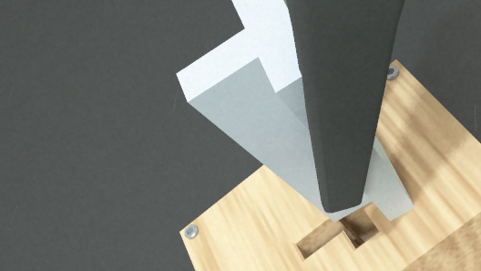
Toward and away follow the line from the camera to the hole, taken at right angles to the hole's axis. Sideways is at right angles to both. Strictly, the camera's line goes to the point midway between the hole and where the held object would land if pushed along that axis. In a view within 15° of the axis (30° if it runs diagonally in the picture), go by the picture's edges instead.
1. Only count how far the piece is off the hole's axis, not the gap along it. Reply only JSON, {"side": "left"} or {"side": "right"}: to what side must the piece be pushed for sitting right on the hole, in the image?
{"side": "left"}
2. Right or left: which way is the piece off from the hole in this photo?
It's off to the right.
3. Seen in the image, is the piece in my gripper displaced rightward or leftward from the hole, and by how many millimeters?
Rightward, 17.6 mm
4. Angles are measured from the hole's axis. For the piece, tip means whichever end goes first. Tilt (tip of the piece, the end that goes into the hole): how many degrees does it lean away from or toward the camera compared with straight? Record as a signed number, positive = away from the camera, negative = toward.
13.7°
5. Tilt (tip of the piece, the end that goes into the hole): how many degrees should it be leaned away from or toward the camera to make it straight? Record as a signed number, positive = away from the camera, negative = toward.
-13.7°
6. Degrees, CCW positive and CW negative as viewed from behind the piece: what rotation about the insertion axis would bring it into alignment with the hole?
9.1°
